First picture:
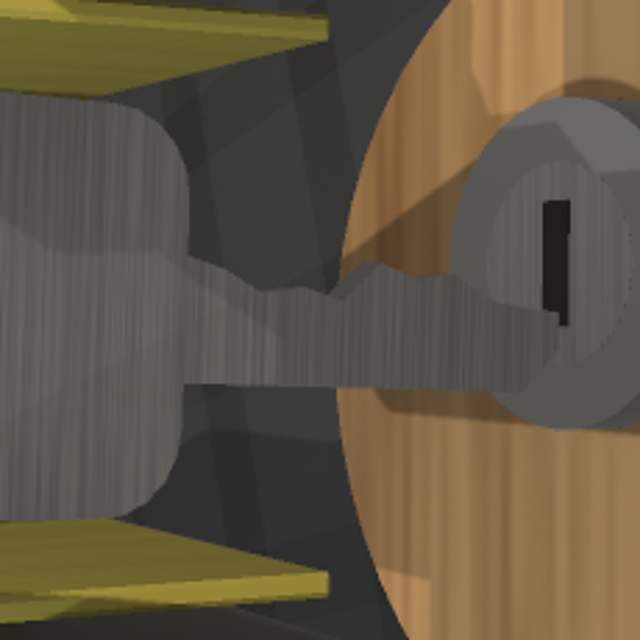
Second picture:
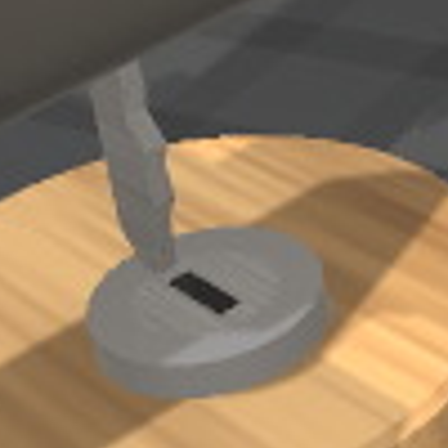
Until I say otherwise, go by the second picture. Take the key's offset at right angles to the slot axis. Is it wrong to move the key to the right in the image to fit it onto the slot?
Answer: No
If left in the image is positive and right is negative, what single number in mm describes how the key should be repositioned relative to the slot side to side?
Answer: -3.5 mm
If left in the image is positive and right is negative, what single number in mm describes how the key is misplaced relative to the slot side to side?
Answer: +3.5 mm
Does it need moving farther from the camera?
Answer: No.
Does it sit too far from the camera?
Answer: Yes.
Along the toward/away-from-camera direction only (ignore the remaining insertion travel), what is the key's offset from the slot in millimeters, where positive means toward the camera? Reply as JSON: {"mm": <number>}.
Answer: {"mm": -3.5}
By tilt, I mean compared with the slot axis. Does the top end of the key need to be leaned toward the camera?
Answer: No
